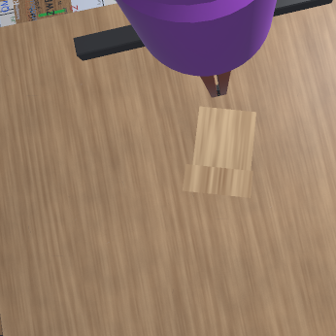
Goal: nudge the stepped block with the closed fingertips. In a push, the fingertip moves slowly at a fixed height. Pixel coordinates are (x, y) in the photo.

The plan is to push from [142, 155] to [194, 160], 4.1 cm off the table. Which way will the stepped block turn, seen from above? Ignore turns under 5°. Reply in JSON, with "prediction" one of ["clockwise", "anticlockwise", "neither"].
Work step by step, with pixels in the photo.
In the photo, it goes mostly right.
The center of mass is at [221, 165].
The push's line passes through the center of mass.
Pushing right, through the center of mass, slides it with almost no turn.
Answer: {"prediction": "neither"}
